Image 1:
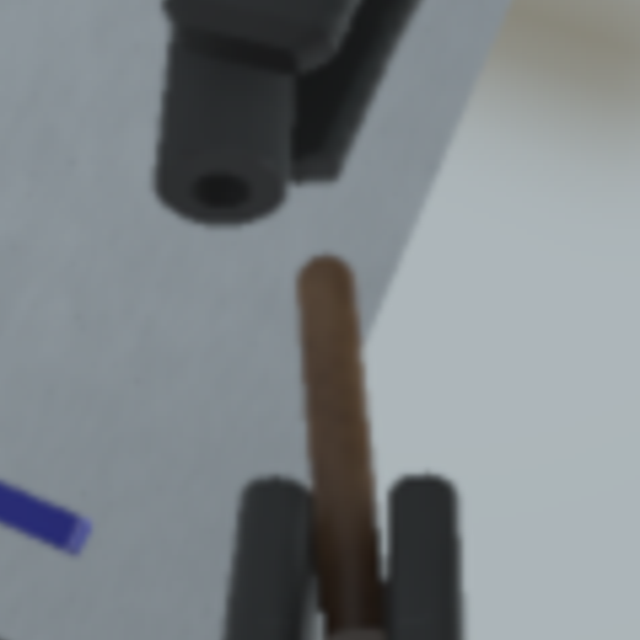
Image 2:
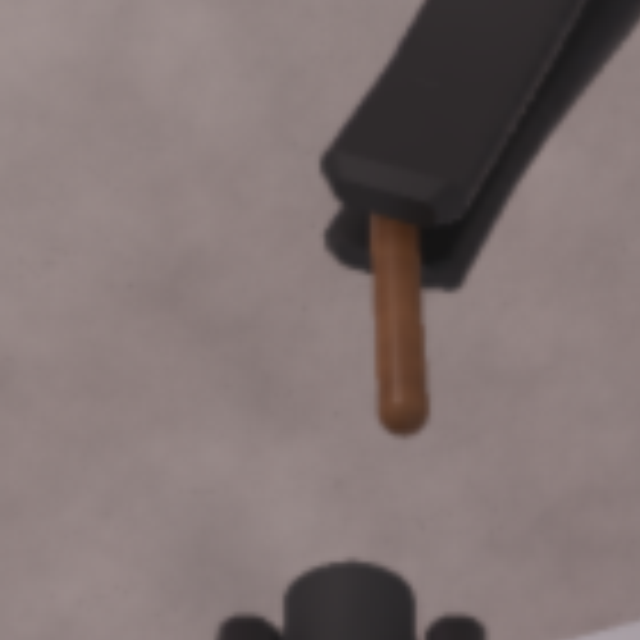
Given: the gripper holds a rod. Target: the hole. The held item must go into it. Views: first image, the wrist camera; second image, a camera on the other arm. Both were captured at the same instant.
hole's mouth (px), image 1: (220, 191)
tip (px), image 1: (324, 259)
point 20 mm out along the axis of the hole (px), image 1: (203, 410)
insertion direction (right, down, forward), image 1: [-0.01, -0.73, 0.68]
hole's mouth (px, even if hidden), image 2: (349, 597)
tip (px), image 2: (404, 432)
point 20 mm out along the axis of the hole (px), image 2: (347, 414)
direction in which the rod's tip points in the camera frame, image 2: [0.05, 0.72, -0.69]
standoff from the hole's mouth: 10.2 mm
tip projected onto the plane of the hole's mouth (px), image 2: (408, 531)
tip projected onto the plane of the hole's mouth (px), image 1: (327, 152)

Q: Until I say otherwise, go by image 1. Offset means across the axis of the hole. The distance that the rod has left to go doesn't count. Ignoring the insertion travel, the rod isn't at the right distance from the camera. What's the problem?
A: It's too close to the camera.

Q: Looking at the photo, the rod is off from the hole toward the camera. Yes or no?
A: Yes

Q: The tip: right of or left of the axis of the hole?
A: right

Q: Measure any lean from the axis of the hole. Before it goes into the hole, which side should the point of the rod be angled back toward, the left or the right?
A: It should be angled back toward the right.
